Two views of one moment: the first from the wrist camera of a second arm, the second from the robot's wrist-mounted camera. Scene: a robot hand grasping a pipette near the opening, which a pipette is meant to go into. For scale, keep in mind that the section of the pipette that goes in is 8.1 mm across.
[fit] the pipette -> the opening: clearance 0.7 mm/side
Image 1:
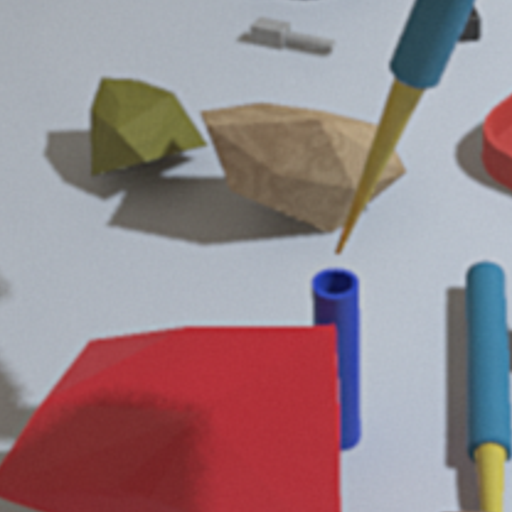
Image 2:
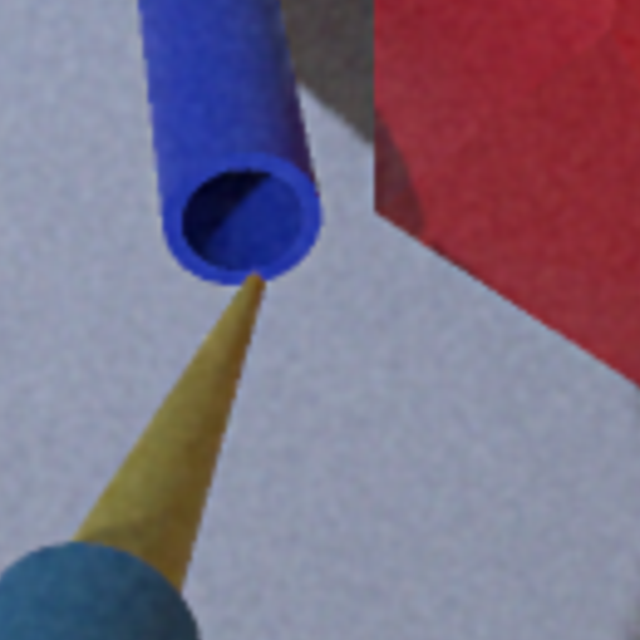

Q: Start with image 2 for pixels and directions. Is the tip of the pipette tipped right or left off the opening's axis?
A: right
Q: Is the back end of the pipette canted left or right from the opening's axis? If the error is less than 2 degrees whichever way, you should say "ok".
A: left
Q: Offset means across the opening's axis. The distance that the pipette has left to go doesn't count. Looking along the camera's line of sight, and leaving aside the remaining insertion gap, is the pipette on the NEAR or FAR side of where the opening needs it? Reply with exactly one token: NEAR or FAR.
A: NEAR
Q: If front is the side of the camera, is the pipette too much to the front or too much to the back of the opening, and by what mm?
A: Too much to the front, 1 mm.
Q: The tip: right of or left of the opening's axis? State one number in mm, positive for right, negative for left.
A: 0
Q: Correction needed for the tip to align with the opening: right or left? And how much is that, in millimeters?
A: 0 mm
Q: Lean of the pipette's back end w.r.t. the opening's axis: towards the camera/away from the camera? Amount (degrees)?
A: 15 degrees towards
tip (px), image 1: (337, 253)
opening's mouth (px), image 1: (335, 282)
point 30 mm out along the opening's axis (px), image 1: (333, 190)
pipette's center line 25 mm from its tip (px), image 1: (370, 176)
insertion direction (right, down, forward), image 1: [0.07, 0.81, 0.58]
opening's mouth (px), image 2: (242, 220)
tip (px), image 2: (254, 284)
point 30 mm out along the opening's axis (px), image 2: (279, 455)
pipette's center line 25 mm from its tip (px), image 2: (193, 419)
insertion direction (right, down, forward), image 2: [-0.01, -0.58, 0.81]
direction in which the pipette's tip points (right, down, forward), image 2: [0.25, -0.38, 0.89]
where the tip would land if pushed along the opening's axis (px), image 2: (242, 207)
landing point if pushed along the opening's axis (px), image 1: (338, 284)
